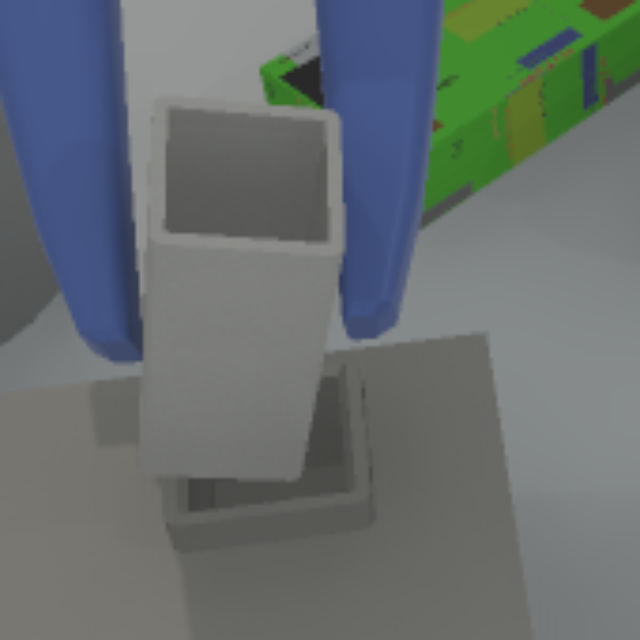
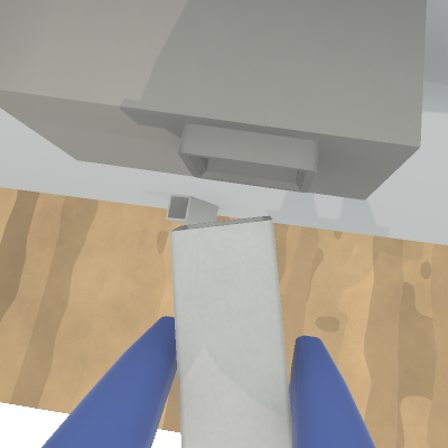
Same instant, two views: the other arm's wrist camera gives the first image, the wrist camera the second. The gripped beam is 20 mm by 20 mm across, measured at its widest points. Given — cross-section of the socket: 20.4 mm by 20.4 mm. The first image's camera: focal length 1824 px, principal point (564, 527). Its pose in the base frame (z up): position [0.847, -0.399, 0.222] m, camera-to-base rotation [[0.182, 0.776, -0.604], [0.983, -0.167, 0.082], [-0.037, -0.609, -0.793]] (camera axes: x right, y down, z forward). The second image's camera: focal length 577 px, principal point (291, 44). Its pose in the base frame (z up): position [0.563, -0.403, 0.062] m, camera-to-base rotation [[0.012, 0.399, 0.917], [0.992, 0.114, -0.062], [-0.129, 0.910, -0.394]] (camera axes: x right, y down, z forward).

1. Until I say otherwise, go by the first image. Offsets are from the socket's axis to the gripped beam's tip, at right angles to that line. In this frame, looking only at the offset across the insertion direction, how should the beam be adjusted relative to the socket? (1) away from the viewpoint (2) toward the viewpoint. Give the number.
1
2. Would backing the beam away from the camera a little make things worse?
No
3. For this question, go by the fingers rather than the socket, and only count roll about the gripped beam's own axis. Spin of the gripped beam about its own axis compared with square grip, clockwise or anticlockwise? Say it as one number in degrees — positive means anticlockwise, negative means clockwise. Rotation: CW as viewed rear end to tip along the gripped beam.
-1
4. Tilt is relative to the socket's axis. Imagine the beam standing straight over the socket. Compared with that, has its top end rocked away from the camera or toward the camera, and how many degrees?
Toward the camera, 11 degrees.
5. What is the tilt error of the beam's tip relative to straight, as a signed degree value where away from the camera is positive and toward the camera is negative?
+11°
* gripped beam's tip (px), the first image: (221, 410)
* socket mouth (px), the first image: (263, 435)
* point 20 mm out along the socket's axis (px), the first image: (236, 330)
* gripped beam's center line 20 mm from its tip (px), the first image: (231, 317)
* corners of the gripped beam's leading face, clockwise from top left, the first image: (141, 340), (299, 349), (302, 481), (137, 475)
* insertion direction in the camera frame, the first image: [0.04, 0.61, 0.79]
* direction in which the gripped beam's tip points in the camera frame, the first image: [-0.22, 0.49, 0.84]
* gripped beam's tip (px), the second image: (223, 222)
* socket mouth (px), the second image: (248, 174)
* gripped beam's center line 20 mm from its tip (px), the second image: (231, 326)
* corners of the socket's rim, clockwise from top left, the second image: (194, 157), (299, 171), (295, 189), (205, 176)
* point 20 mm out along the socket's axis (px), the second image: (232, 276)
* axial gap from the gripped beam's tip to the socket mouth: 0.99 cm
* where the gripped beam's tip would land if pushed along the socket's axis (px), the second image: (231, 175)
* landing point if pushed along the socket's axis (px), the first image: (235, 460)
